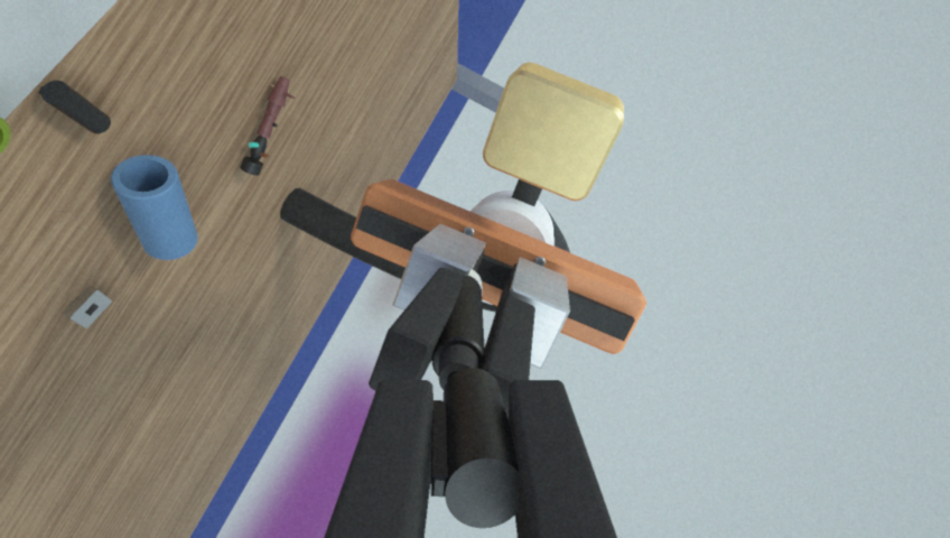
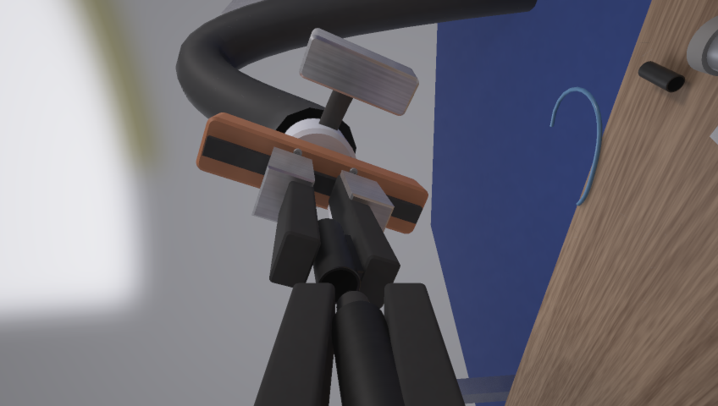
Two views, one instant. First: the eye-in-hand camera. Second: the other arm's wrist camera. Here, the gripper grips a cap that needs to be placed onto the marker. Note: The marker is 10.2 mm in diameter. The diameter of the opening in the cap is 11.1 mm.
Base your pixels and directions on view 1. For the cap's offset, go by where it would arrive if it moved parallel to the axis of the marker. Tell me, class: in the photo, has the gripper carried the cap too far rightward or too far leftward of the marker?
It has carried it too far rightward.
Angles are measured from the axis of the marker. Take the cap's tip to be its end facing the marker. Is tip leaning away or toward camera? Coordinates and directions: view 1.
away
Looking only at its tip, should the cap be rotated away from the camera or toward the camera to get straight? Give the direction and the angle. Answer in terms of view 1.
Toward the camera, 5°
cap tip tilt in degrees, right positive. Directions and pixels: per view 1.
-4
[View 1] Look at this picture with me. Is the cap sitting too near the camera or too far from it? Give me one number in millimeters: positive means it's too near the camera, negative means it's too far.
+1 mm
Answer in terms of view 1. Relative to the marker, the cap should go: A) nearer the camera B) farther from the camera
B
